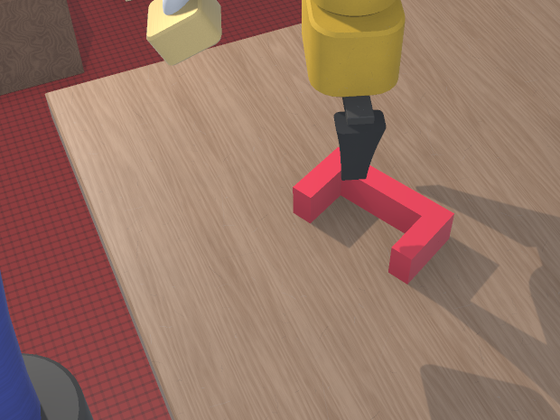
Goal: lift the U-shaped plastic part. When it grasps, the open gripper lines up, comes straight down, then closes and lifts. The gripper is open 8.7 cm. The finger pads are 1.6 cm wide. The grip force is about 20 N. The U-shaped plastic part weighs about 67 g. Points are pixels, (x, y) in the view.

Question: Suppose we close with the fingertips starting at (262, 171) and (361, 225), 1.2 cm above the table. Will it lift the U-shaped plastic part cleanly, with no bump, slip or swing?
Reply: Yes
